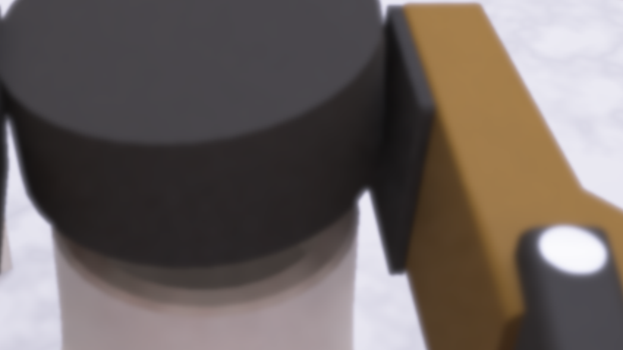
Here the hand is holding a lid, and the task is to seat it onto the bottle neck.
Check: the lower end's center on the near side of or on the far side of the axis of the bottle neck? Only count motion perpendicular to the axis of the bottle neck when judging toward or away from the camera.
Far side
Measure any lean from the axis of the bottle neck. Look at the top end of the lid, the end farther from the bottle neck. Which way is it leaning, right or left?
Left
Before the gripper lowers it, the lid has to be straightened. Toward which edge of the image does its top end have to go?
Right
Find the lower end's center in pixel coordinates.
x=198, y=141
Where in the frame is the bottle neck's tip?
x=202, y=198
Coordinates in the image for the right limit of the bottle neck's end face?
x=352, y=196
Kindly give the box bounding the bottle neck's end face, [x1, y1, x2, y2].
[55, 109, 352, 307]
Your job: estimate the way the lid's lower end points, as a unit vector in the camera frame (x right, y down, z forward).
[0.13, 0.82, 0.56]
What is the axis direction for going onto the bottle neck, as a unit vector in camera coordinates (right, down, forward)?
[0.06, 0.82, 0.56]
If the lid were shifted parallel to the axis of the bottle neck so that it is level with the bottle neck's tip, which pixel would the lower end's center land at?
x=200, y=188
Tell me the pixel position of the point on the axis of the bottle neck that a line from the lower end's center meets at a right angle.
x=201, y=151
